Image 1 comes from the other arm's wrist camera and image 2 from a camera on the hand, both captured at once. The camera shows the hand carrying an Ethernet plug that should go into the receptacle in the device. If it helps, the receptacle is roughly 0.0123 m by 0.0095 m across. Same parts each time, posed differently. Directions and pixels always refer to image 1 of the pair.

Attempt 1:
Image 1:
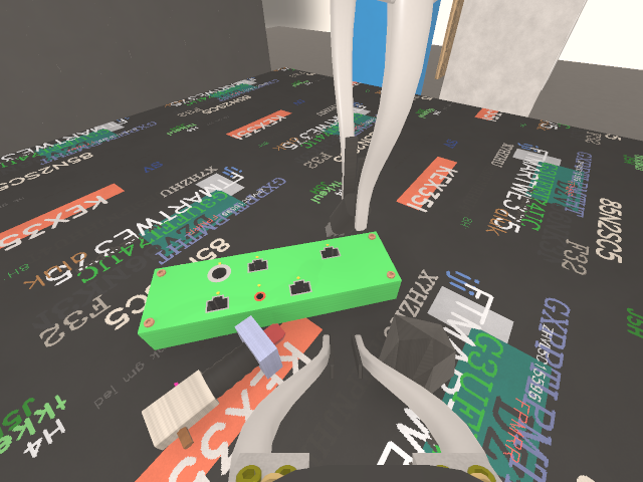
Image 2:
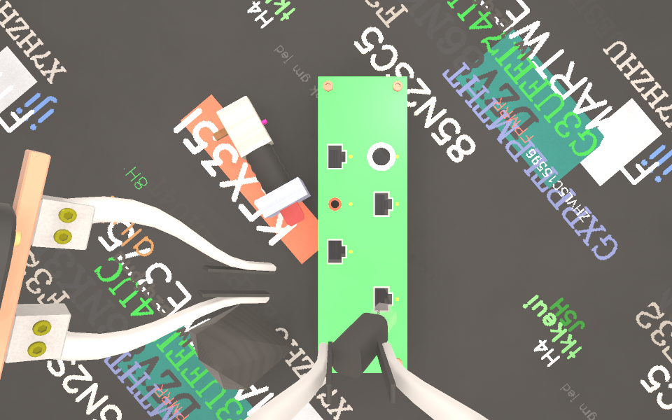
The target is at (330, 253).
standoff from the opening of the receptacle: 21 mm

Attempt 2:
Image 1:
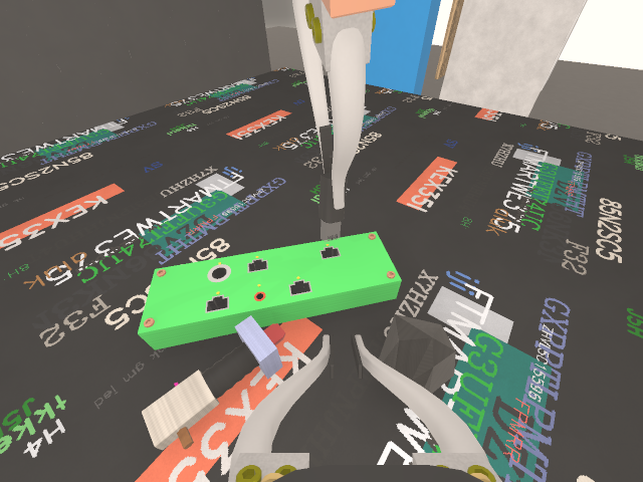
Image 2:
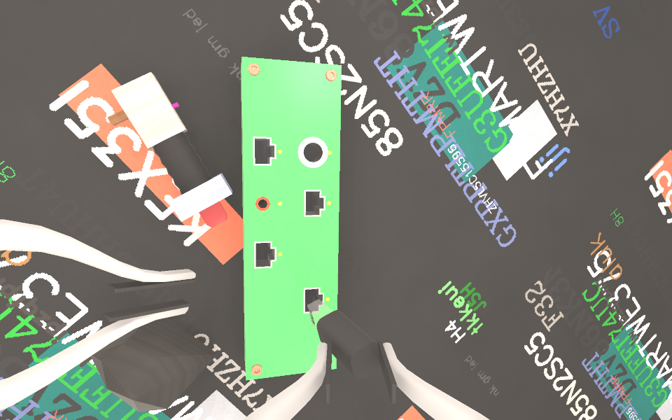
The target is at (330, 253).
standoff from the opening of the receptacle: 17 mm

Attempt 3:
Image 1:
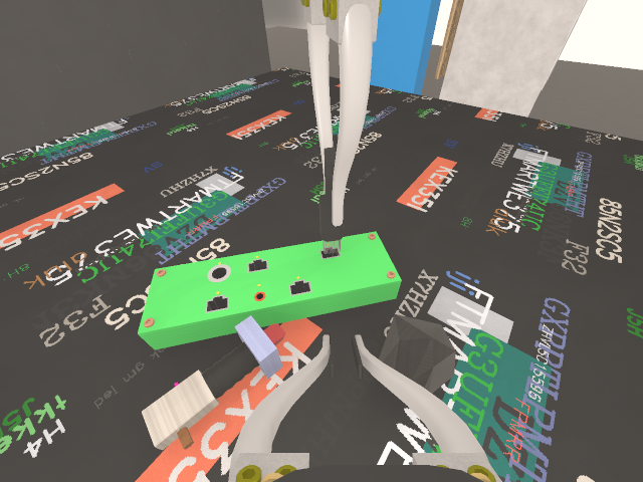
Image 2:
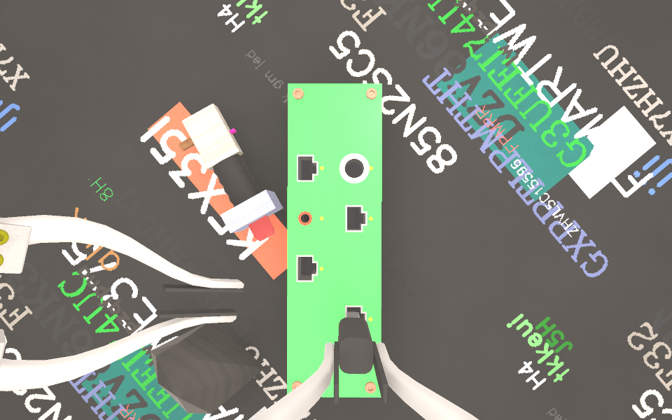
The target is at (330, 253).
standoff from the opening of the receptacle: 5 mm

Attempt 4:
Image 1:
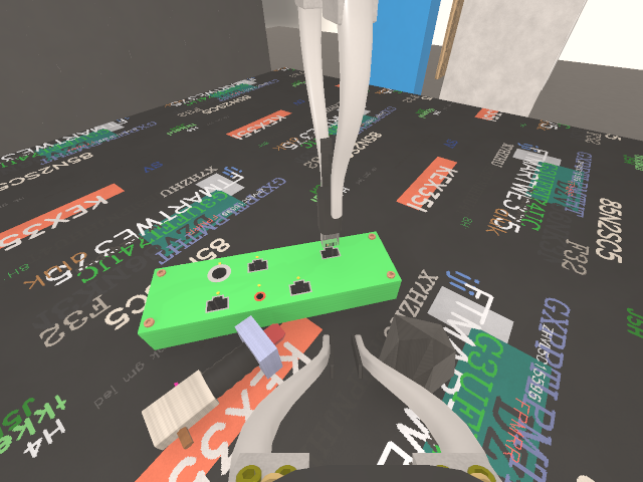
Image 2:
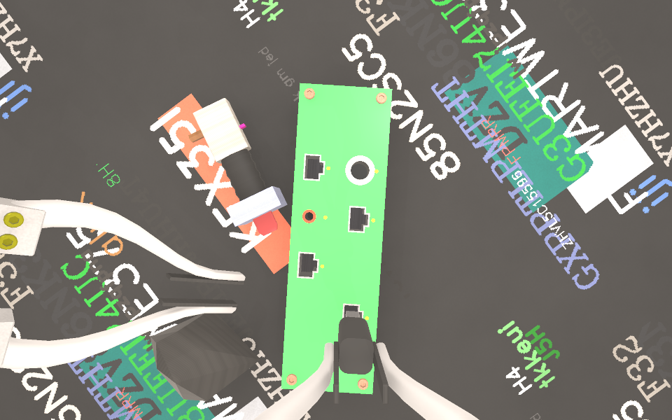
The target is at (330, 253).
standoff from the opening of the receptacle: 10 mm

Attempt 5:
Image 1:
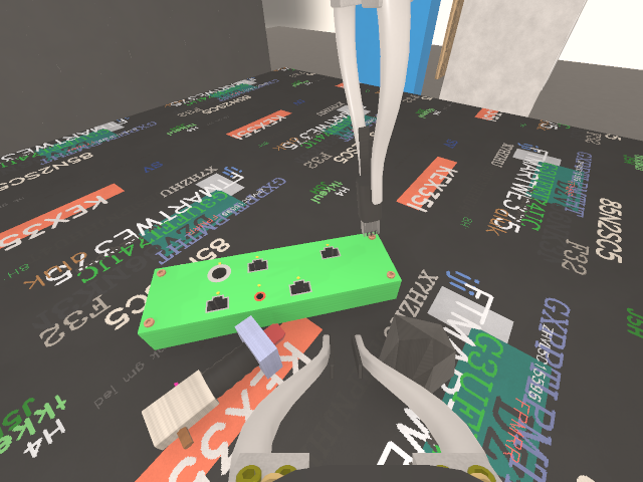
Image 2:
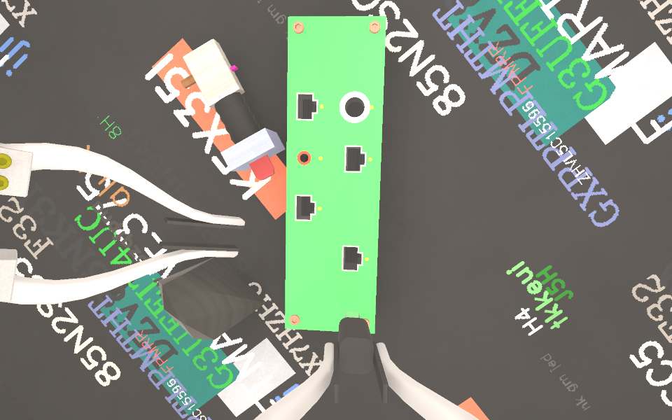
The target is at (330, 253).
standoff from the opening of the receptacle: 12 mm
